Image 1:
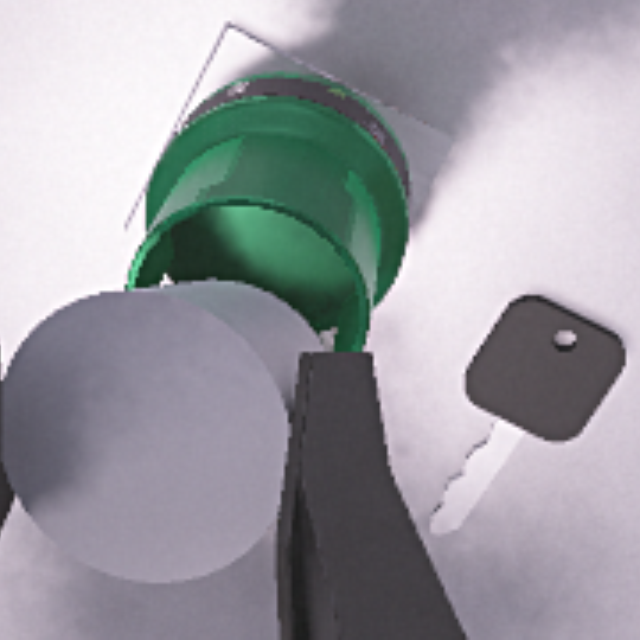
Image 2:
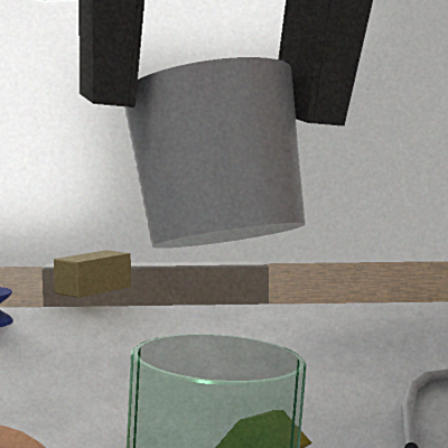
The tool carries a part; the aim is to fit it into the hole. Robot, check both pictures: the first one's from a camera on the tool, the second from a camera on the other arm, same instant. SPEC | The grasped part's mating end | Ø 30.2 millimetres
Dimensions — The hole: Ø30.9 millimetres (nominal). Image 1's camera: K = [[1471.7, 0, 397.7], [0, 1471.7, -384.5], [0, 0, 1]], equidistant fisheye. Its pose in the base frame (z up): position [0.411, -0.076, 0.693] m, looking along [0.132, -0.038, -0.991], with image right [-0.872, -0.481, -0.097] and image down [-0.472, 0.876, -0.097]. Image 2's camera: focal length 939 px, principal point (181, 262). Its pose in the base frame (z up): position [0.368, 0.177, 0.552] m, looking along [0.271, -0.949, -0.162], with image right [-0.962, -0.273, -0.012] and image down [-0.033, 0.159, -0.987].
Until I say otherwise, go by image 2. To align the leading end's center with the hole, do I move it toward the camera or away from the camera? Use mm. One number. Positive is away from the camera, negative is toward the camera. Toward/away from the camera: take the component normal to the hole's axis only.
+1

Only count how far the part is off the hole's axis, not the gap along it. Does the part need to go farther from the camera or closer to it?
Farther from the camera, by 1 mm.

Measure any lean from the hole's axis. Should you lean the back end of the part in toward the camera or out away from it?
toward

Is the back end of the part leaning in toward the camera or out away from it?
away
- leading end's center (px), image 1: (220, 393)
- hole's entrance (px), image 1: (245, 310)
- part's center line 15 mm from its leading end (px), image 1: (181, 415)
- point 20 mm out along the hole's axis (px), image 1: (224, 372)
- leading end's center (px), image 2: (228, 236)
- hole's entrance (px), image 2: (218, 355)
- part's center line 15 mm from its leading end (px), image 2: (216, 156)
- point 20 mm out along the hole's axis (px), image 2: (225, 252)
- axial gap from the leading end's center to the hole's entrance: 23 mm
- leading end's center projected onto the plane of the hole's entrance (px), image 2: (220, 357)
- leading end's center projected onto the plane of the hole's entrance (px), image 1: (245, 319)
